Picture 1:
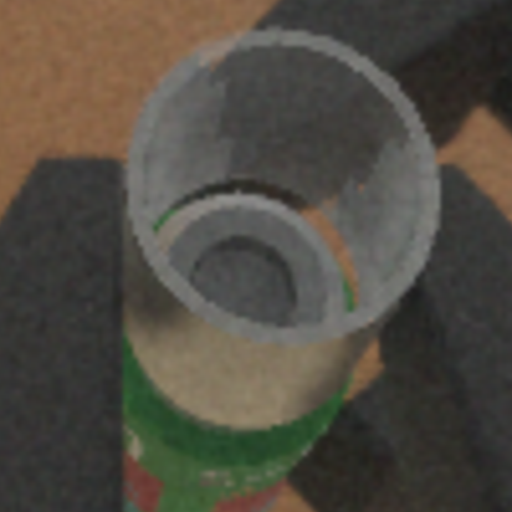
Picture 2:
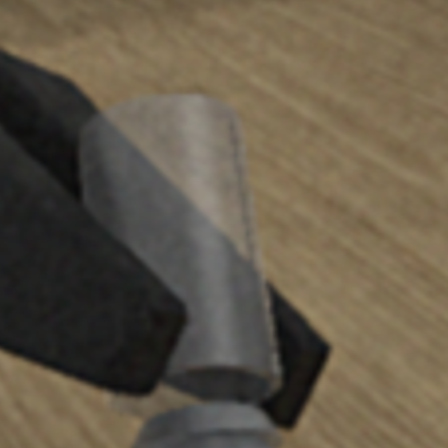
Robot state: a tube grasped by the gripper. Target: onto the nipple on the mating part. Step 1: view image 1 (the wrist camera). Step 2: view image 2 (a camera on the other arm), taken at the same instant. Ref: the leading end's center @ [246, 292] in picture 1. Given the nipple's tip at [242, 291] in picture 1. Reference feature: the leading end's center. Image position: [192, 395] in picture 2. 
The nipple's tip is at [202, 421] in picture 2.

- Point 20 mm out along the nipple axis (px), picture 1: [261, 230]
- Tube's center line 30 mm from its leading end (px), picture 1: [277, 195]
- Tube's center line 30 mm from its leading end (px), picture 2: [163, 160]
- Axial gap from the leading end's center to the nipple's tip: 3.2 mm
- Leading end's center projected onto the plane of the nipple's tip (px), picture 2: [196, 423]
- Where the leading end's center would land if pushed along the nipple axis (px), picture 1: [243, 301]

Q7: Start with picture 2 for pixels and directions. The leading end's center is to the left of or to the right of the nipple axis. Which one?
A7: Left

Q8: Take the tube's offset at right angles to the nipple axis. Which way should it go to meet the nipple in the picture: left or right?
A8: Right

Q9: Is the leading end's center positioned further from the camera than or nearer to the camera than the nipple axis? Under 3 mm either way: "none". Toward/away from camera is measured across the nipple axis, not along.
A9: none

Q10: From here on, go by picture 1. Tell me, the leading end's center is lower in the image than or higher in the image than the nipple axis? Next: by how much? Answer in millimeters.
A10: Lower, 0.8 mm
